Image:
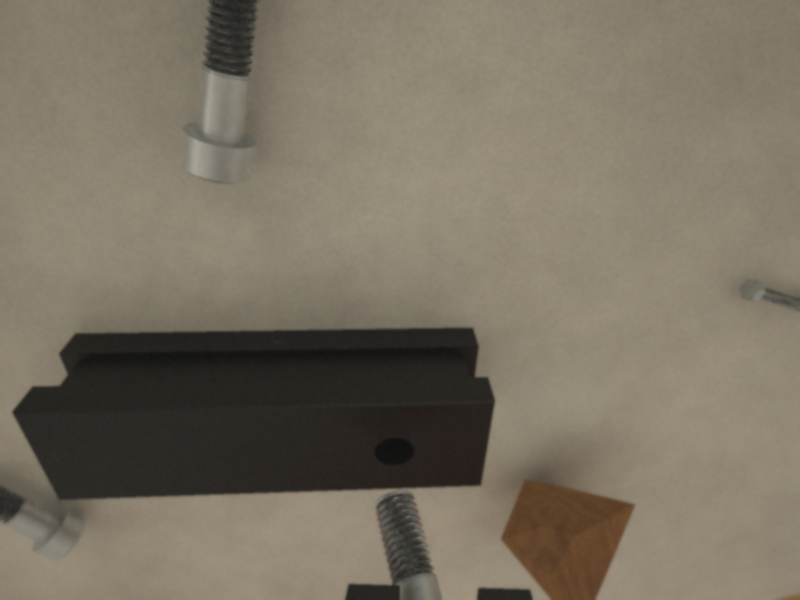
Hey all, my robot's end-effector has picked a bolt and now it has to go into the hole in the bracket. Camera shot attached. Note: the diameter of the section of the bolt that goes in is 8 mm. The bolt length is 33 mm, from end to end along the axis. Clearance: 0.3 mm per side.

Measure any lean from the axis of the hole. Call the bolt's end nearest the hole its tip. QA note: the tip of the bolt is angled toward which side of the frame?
Left
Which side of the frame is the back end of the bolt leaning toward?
Right
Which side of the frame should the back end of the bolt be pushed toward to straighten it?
Left
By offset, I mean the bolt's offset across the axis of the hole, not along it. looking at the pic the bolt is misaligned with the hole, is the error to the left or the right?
to the left
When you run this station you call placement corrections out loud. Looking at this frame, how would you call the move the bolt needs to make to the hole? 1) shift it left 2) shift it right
2
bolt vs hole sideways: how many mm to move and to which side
1 mm, right
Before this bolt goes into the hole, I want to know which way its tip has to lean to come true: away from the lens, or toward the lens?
Away from the lens
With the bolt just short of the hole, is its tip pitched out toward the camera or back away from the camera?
Out toward the camera
